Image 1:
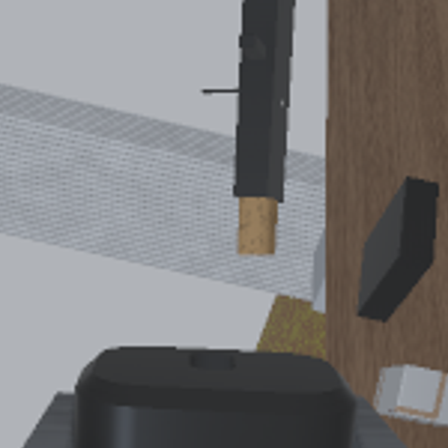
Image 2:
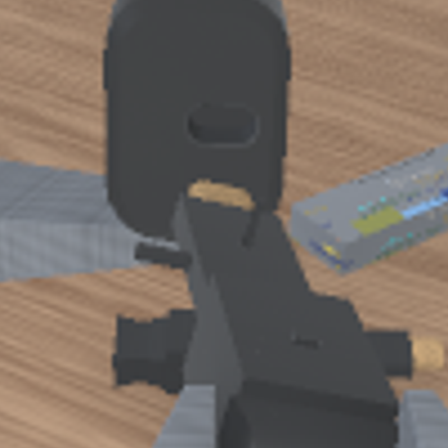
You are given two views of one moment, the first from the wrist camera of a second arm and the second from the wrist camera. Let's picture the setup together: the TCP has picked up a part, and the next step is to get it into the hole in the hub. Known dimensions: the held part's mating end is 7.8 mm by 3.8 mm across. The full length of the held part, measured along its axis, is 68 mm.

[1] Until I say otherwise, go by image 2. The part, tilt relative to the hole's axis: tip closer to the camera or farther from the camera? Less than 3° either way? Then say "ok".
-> ok
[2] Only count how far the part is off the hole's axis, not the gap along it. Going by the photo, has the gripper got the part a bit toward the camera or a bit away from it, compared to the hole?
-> A bit away from the camera, 4 mm.
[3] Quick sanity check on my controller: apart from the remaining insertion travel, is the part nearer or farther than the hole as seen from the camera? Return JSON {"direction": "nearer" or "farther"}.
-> {"direction": "farther"}
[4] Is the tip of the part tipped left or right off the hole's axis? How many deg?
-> Left, 7.3°
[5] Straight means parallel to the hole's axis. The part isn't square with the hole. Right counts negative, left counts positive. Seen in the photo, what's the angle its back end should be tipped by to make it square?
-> 7.3°
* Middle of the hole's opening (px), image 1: (212, 360)
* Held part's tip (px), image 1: (256, 255)
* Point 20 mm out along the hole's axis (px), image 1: (222, 194)
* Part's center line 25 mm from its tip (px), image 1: (268, 31)
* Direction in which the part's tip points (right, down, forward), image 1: [-0.03, 0.98, 0.21]
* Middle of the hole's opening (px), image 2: (222, 125)
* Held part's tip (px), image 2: (218, 198)
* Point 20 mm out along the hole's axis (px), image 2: (222, 185)
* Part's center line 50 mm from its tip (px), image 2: (289, 405)
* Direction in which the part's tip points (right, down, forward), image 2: [-0.13, -0.53, 0.84]
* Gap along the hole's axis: 13 mm
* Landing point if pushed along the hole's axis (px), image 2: (218, 159)
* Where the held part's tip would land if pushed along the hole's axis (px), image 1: (248, 363)
